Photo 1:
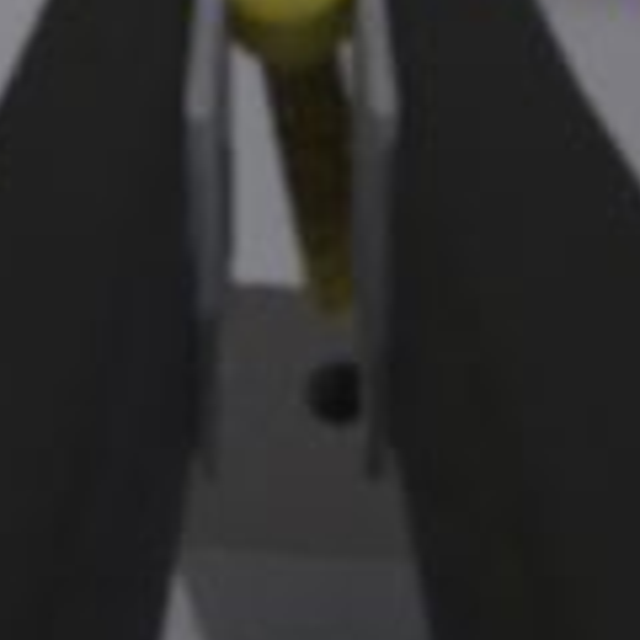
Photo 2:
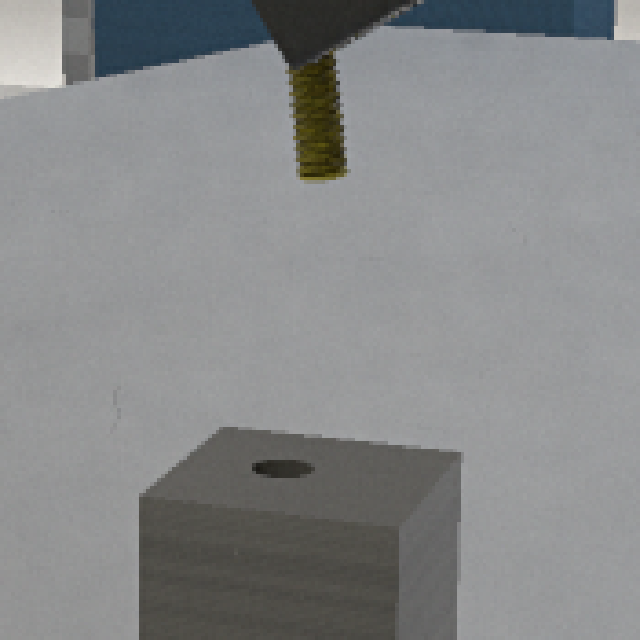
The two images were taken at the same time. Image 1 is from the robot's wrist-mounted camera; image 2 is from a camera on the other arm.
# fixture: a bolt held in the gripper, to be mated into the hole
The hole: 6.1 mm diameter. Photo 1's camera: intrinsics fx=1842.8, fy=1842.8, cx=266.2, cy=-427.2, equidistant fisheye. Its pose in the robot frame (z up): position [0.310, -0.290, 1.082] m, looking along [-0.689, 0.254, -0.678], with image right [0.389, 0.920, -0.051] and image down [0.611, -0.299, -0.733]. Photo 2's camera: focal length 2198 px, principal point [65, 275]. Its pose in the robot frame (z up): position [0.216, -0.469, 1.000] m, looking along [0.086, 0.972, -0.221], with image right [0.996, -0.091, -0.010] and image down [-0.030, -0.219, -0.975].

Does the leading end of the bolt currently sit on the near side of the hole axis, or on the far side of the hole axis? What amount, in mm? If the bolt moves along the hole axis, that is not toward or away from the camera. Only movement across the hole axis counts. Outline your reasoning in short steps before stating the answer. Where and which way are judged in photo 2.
Photo 2: bottom at [323, 176], hole at [282, 468]
Photo 1: bottom at [341, 288], hole at [340, 392]
Let g be the gap along the axis, d the offset away from photo 2's camera, and s the offset to the right in photo 2
s ≈ 3.4 mm
In photo 2 it looks 27.2 mm out along the axis: 0.95 g + 0.3 d = 27.2
In photo 1 it looks 0.4 mm across the axis (right is positive): 0.98 d + 0.18 s = 0.4
Solving: g = 28.7 mm, d = -0.2 mm
Answer: 0.2 mm to the near side
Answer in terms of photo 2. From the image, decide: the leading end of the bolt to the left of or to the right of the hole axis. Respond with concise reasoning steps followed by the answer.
Bottom at [323, 176], hole at [282, 468]
Gap along the axis ≈ 28.6 mm
Pushed straight in, it lands at [318, 470]
Its miss has a component of 35.8 px right
Scale that way ≈ 10.41 px/mm
Offset = 35.8 / 10.41 = 3.4 mm
Answer: Right
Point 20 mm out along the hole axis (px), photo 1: [335, 296]
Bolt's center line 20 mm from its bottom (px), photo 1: [312, 124]
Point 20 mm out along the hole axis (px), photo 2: [285, 265]
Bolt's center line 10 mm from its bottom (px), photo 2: [312, 70]
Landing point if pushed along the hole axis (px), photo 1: [347, 429]
